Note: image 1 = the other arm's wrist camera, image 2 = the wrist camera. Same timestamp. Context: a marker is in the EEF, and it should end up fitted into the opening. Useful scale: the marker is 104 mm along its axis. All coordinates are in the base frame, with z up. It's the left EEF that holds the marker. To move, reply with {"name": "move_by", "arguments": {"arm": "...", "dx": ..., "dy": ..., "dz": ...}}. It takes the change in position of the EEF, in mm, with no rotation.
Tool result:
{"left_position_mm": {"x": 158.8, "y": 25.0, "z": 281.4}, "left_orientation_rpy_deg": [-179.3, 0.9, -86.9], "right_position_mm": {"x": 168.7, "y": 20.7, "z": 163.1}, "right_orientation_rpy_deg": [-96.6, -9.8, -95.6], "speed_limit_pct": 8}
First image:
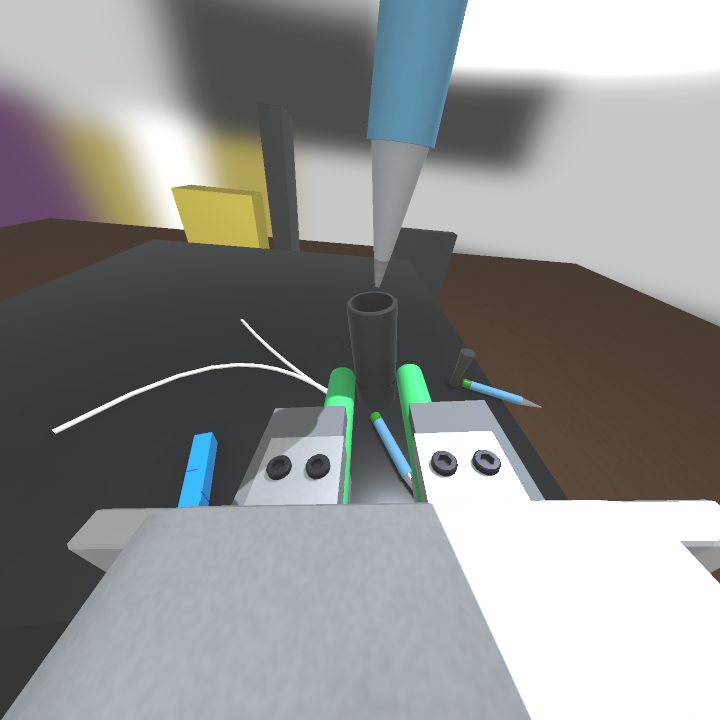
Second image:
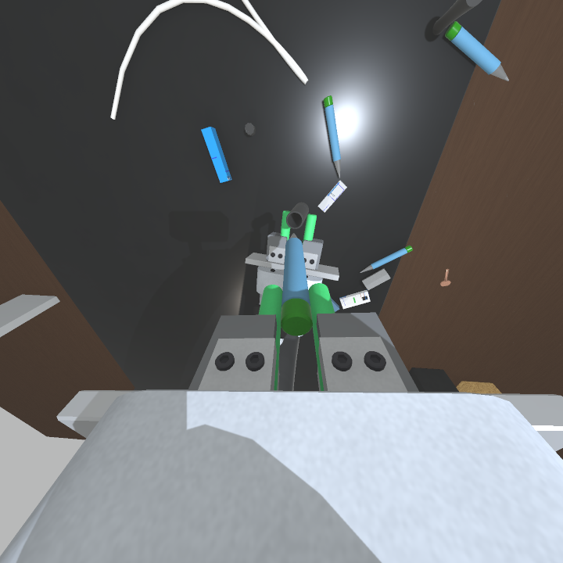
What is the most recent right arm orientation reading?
[-96.6, -9.8, -95.6]
